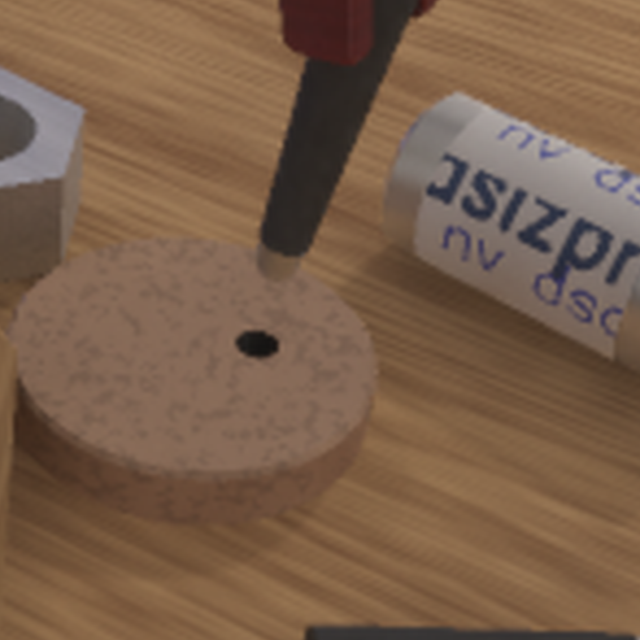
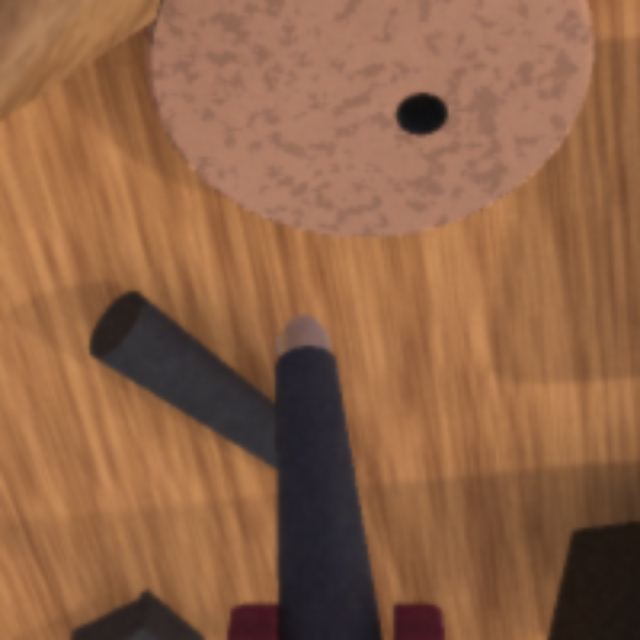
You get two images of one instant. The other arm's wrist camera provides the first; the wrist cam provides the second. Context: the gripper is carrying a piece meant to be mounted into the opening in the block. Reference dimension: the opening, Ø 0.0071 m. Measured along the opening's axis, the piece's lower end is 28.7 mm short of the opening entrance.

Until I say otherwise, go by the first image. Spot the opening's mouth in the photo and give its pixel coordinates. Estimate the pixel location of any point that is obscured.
(257,344)

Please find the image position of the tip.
(272,273)

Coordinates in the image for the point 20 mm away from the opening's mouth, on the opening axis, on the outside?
(272,243)

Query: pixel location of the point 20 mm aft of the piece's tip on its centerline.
(314,155)

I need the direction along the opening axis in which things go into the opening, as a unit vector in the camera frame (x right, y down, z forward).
[-0.12, 0.76, 0.64]

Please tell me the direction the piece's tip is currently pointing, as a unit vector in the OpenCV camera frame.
[-0.26, 0.72, 0.64]

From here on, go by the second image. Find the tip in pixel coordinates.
(302,325)

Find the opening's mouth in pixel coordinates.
(421,114)

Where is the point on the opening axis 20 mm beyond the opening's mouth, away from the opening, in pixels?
(433,210)

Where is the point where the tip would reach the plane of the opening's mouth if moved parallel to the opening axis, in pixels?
(301,176)

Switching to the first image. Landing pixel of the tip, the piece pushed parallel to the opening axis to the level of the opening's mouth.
(249,425)

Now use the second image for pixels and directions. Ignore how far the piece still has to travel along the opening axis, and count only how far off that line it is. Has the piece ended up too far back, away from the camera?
Yes

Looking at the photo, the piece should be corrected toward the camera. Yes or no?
Yes

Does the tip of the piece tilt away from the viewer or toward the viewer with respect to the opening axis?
Toward

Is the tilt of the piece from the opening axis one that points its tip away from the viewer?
No
